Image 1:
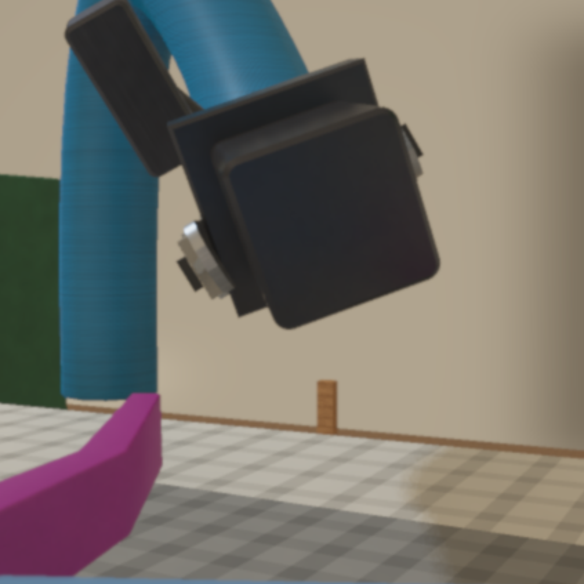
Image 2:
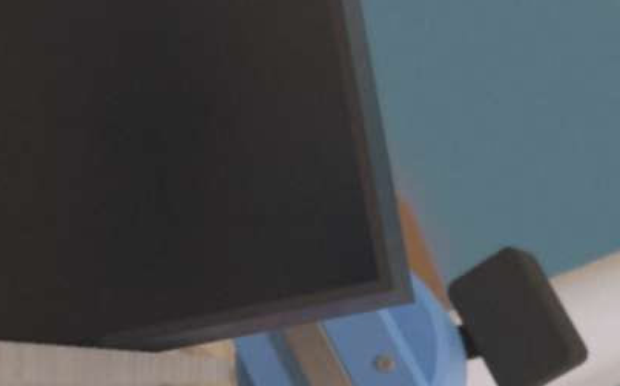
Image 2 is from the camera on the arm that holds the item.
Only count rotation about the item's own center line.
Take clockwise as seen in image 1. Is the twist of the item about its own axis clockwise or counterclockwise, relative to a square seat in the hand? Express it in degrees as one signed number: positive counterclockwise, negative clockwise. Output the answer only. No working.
-12
